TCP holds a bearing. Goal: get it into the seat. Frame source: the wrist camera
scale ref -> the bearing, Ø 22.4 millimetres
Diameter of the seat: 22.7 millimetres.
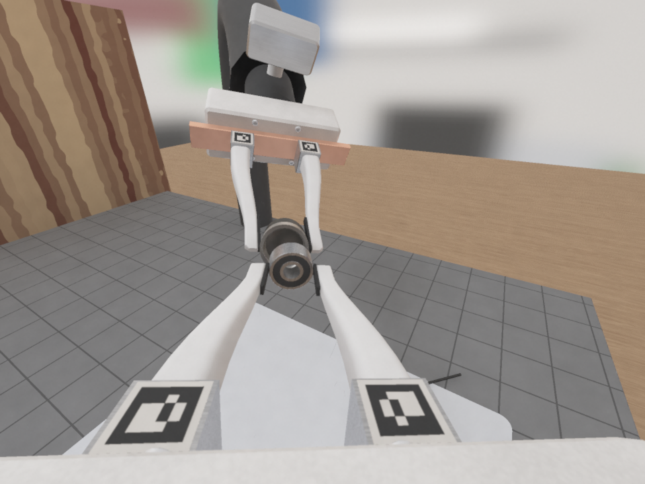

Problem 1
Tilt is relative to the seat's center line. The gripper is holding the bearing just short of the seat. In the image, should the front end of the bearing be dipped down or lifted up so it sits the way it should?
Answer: down

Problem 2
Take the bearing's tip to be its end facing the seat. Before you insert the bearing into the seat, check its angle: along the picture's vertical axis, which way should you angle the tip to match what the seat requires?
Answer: Down

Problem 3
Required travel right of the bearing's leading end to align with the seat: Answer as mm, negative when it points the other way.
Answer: -3.1

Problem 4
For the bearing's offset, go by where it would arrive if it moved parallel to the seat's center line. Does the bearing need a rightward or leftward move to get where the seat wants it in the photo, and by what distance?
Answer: Leftward, 3.1 mm

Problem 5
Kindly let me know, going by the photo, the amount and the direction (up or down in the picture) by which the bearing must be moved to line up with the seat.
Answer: Up, 4.0 mm

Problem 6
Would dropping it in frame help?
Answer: No
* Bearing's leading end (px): (290, 261)
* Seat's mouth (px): (284, 248)
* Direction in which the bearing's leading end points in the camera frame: [-0.15, -0.45, 0.88]
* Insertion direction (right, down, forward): [-0.12, -0.20, 0.97]
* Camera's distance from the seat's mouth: 16.9 cm

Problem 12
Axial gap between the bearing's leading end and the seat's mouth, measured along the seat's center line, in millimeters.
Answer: Hard to tell when looking along the axis: probably 0 to 16 mm. A side view would settle it.
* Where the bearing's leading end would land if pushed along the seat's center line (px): (290, 255)
